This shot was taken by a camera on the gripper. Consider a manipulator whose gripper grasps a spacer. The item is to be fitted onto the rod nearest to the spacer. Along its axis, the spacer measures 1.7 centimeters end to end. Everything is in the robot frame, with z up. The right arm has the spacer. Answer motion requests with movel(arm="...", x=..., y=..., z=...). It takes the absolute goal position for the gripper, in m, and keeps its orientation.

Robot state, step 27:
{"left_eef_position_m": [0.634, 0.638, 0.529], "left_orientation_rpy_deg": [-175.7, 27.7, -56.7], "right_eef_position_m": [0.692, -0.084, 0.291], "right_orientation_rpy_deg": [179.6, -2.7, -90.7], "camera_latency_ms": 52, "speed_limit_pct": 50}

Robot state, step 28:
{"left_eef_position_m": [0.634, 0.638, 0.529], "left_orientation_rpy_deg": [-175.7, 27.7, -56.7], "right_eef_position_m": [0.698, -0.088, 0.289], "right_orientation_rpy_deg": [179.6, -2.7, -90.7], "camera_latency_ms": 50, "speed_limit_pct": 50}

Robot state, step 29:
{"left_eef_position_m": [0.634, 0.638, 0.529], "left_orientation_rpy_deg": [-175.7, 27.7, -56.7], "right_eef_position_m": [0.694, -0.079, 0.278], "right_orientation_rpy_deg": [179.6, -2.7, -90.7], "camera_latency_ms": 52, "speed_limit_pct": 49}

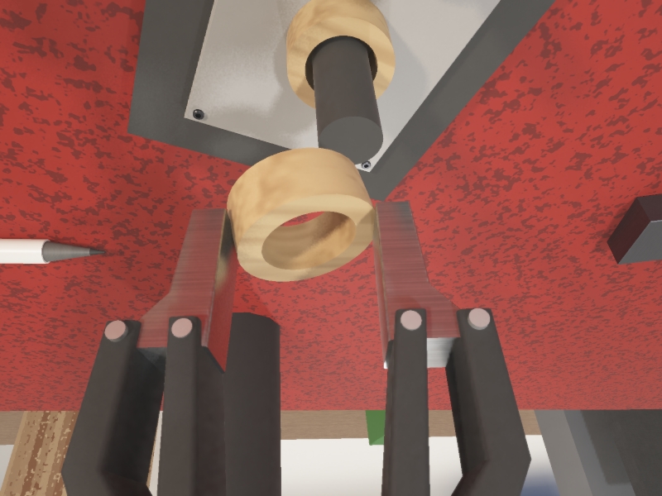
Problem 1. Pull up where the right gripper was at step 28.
[0.698, -0.088, 0.289]
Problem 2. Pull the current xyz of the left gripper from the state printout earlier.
[0.634, 0.638, 0.529]
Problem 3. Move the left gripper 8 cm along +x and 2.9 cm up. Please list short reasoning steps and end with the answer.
Now at [0.634, 0.638, 0.529]
Move by [0.080, 0.000, 0.029]
x: 0.634 + 0.080 = 0.714
y: 0.638 + 0.000 = 0.638
z: 0.529 + 0.029 = 0.558
=> movel(arm="left", x=0.714, y=0.638, z=0.558)
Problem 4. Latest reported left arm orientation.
[-175.7, 27.7, -56.7]
